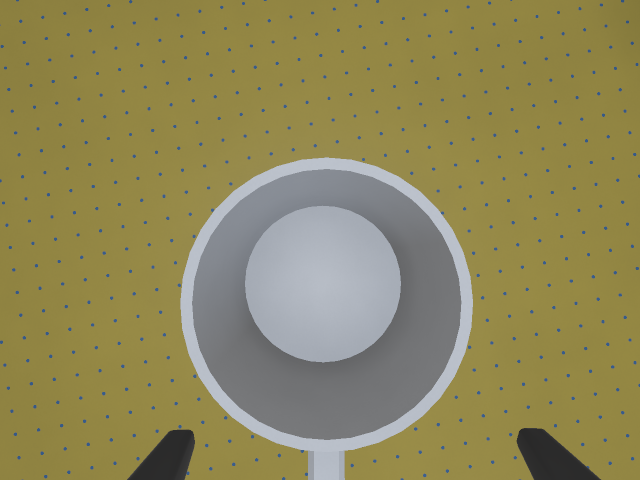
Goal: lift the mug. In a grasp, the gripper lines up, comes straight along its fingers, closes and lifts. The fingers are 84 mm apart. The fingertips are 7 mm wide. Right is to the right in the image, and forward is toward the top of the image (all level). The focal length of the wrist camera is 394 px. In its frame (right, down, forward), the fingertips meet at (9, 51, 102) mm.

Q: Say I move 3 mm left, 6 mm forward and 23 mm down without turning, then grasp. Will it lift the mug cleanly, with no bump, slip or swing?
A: No

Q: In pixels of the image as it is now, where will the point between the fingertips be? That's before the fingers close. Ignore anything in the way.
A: (339, 385)
